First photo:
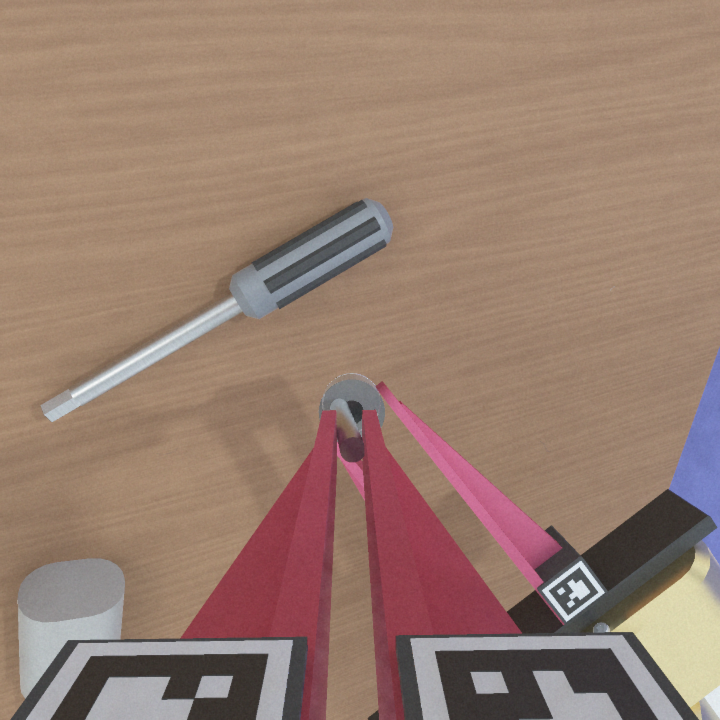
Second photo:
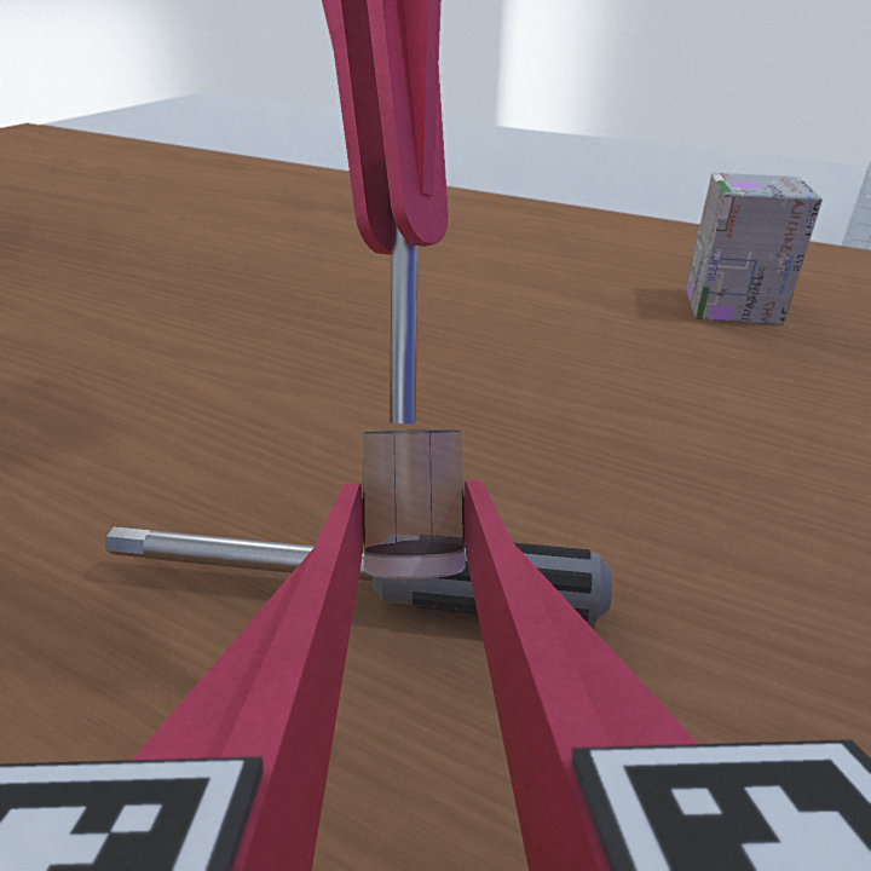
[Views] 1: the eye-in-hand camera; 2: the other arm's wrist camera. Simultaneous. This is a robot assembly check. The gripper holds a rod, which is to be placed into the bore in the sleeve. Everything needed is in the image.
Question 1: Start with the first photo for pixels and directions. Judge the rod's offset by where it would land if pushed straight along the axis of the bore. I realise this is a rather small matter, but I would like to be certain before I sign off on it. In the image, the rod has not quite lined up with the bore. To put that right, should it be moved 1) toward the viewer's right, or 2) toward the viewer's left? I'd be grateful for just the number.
1

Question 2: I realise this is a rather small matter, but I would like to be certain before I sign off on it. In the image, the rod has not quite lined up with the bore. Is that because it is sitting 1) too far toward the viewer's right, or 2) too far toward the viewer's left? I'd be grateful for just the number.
2

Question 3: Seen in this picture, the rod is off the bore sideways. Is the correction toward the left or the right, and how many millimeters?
Toward the right, 3.3 mm

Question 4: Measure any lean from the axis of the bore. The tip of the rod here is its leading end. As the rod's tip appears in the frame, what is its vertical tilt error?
Tip tilted up

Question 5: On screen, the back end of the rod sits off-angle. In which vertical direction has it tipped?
Down

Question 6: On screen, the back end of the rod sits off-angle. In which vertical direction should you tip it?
Up

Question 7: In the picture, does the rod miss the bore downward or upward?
It misses upward in the picture.

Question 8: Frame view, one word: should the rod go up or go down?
down

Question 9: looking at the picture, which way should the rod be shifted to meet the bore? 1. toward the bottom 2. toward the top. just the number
1

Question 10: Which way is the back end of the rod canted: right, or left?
It's canted right.

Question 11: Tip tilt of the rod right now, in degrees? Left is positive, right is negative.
+3.9°
